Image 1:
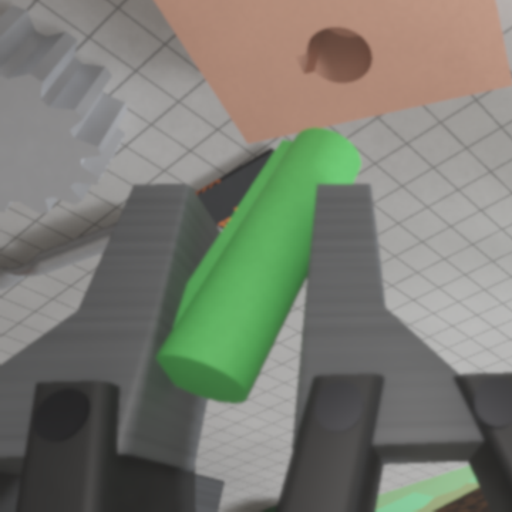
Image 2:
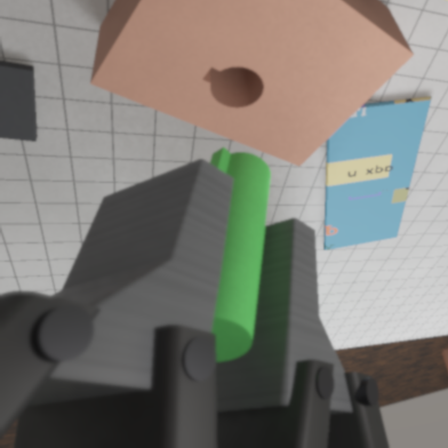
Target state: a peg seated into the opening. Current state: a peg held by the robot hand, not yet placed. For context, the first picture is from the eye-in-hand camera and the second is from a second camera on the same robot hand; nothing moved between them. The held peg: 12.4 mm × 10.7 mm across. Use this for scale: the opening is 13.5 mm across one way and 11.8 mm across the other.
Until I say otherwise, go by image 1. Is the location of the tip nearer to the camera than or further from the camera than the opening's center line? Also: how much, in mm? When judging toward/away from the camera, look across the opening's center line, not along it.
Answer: 1.6 mm further

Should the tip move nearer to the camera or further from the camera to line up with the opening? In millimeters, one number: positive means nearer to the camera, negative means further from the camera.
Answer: +1.6

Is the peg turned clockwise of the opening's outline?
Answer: Yes.

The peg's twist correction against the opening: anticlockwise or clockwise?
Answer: The twist correction is anticlockwise.

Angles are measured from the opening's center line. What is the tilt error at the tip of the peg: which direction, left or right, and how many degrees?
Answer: Right, 14°

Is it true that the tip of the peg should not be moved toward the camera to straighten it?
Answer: Yes

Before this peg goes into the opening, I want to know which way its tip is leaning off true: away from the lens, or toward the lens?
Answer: Toward the lens

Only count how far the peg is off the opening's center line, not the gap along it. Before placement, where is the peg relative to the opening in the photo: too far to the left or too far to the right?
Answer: It's too far to the right.

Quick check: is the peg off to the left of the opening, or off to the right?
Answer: It's off to the right.
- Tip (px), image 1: (327, 154)
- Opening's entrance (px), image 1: (339, 56)
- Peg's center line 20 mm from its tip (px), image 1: (268, 259)
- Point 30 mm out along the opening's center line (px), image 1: (318, 170)
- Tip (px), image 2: (243, 173)
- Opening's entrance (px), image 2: (237, 88)
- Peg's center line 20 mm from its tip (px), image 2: (228, 250)
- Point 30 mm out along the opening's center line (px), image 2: (251, 189)
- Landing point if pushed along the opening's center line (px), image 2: (233, 93)
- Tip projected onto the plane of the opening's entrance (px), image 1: (343, 64)

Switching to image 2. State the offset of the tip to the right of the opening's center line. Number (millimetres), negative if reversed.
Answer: -1.1

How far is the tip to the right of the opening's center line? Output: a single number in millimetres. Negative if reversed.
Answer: -1.1
